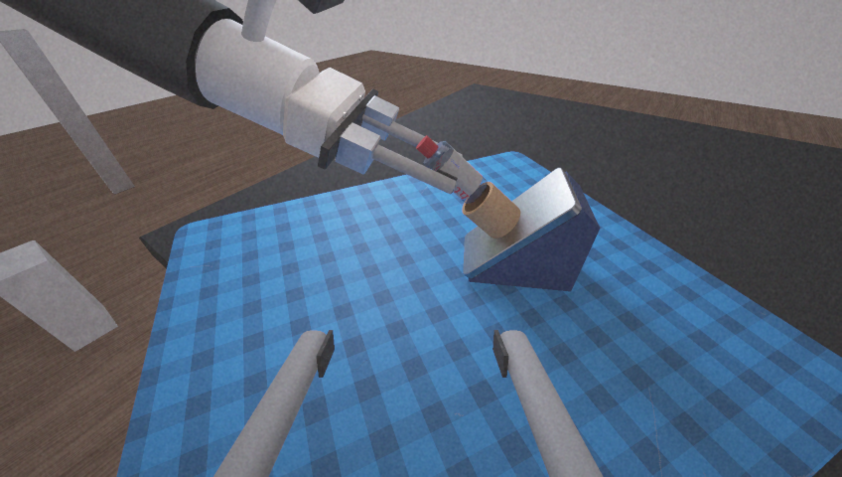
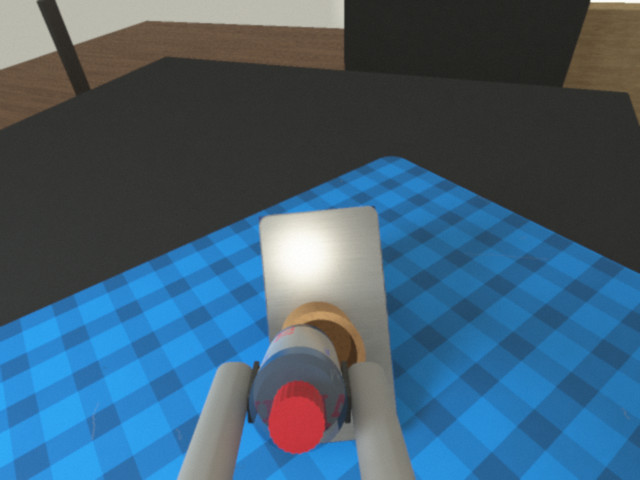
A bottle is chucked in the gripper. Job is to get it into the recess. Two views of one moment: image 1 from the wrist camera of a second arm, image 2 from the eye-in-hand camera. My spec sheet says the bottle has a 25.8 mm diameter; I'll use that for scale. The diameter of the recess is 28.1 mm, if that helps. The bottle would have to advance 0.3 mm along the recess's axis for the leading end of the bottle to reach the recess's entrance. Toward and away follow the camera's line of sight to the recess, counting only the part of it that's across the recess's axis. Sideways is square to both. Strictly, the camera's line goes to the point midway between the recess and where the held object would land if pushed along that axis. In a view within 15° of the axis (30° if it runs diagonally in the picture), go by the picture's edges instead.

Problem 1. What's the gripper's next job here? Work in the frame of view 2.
Shift the bottle 0.72 cm right. Then push it straight in.
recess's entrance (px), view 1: (476,198)
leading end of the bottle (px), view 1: (477,192)
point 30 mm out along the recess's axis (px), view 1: (450,175)
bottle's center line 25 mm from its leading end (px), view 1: (456,173)
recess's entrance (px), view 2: (320,356)
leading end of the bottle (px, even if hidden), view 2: (301,357)
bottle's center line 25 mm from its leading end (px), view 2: (300,376)
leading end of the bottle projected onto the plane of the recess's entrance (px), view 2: (301,357)
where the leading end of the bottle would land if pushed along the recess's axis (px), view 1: (477,193)
